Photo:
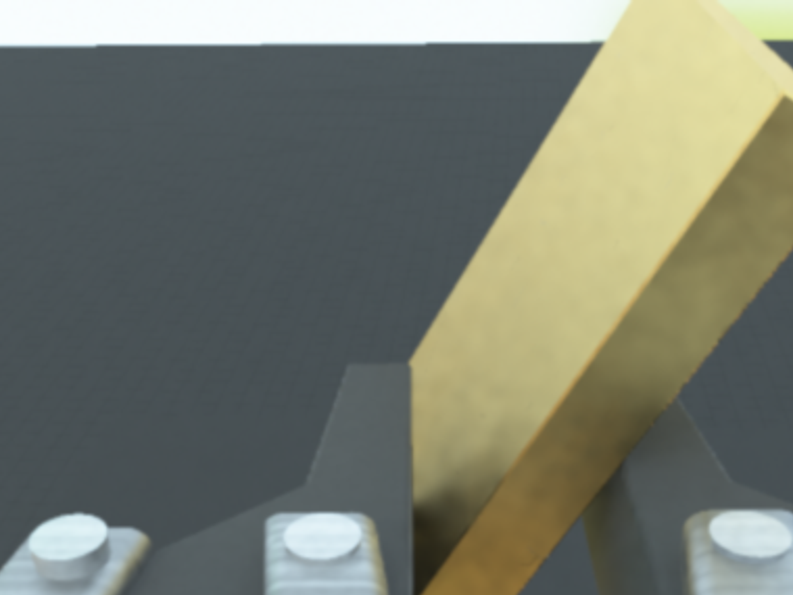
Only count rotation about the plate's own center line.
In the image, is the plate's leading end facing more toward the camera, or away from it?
Away
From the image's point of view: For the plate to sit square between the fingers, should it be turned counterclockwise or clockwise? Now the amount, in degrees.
Counterclockwise, 29°
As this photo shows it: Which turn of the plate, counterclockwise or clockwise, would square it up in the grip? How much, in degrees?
Counterclockwise, 29°
